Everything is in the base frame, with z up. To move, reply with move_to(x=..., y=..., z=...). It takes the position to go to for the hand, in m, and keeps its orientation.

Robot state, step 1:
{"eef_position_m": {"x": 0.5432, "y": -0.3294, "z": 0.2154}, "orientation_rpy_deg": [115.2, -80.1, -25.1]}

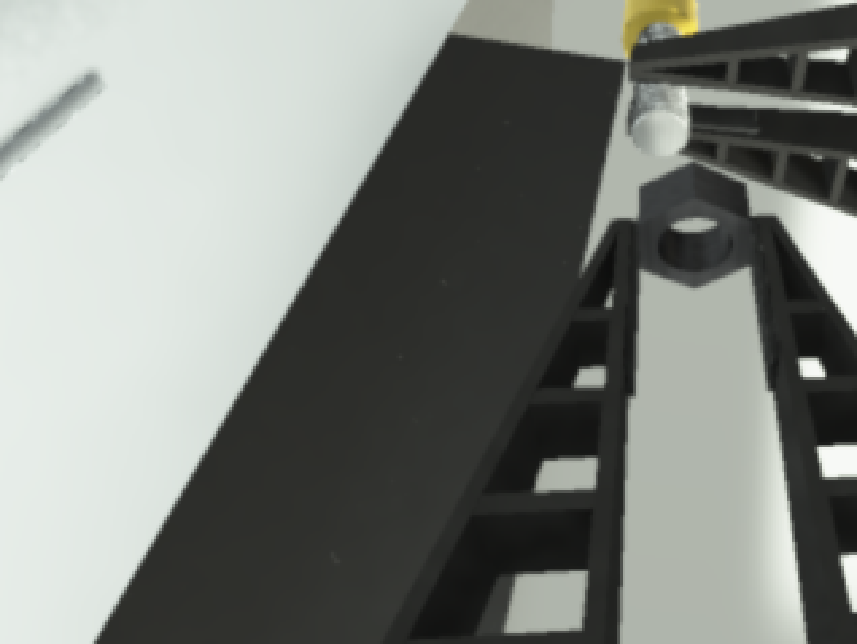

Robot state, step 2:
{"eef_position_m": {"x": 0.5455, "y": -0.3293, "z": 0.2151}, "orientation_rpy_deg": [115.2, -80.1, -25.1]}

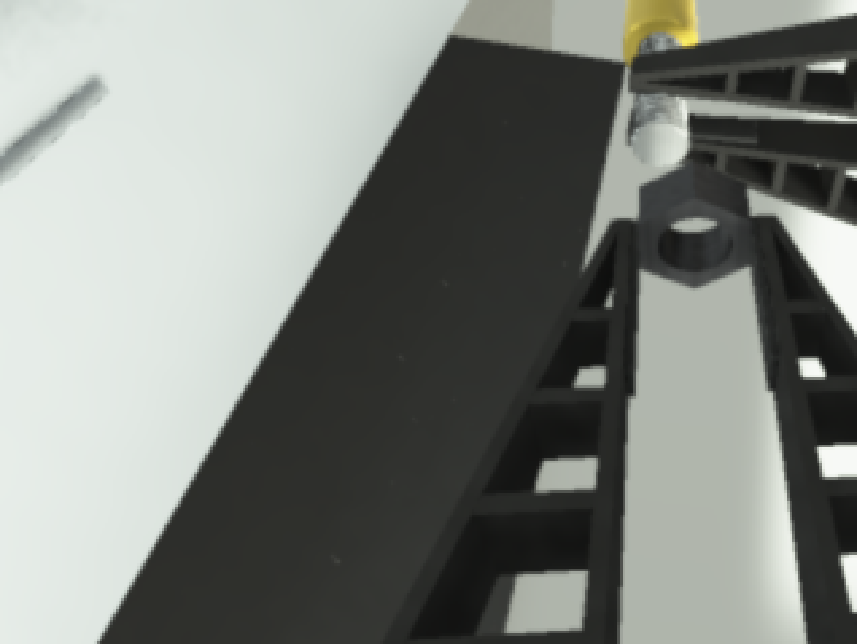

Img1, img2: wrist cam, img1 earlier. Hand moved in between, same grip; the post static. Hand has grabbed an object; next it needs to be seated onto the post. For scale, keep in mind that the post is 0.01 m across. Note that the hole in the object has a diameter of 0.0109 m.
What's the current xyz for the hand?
{"x": 0.5455, "y": -0.3293, "z": 0.2151}

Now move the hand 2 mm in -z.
move_to(x=0.5455, y=-0.3293, z=0.2131)

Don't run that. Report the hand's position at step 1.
{"x": 0.5432, "y": -0.3294, "z": 0.2154}
